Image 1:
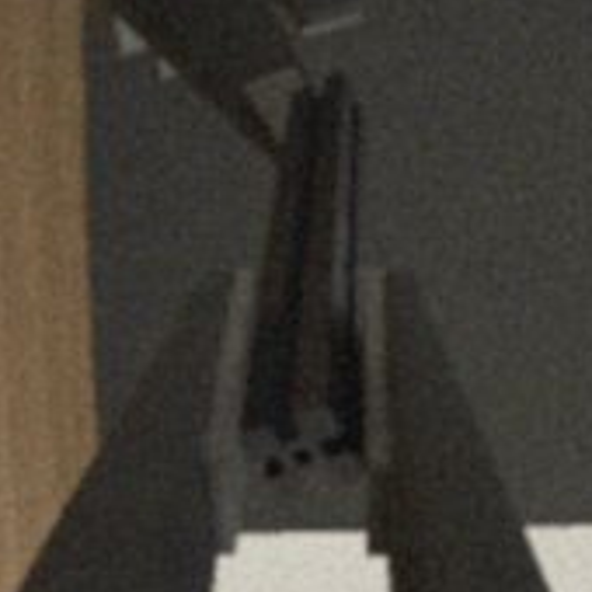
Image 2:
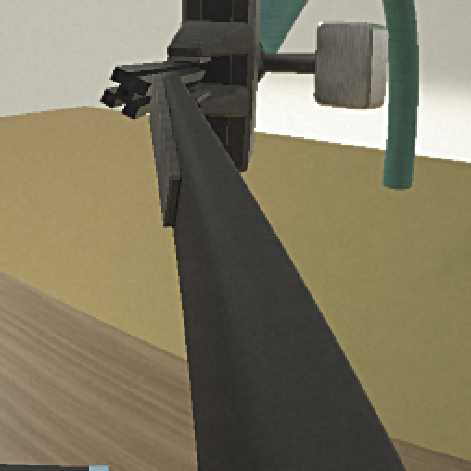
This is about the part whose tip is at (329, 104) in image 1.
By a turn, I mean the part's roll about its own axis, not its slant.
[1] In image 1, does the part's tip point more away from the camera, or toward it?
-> away
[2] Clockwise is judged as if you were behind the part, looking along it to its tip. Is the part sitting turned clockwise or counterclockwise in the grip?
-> counterclockwise
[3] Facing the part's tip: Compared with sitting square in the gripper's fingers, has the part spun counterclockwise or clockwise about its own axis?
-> clockwise
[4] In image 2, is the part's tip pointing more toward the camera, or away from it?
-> toward
